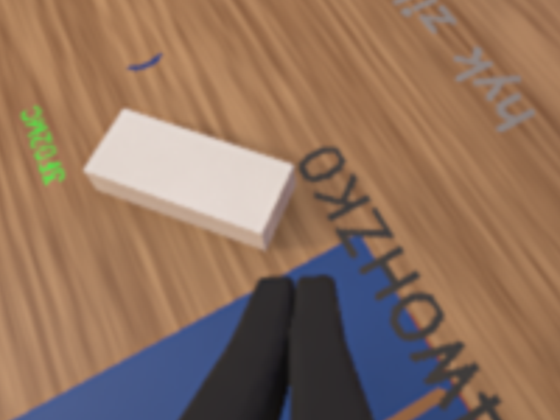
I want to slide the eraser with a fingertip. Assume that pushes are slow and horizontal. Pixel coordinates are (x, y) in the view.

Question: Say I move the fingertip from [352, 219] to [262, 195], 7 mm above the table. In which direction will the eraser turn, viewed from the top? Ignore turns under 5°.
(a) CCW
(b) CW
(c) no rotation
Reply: c
